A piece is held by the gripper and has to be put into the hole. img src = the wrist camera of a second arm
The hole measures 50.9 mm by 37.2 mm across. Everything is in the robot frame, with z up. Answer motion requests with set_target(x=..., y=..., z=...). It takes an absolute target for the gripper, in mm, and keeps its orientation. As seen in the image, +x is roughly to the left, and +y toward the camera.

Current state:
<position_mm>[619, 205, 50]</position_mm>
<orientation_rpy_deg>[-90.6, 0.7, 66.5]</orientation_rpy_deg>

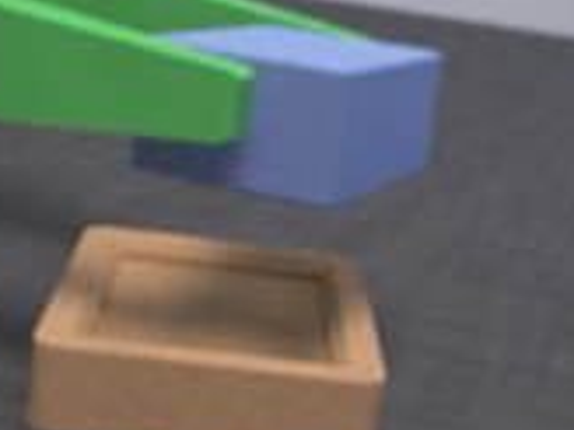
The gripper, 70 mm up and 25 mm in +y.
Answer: set_target(x=619, y=230, z=120)
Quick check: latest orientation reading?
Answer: [-90.6, 0.7, 66.5]
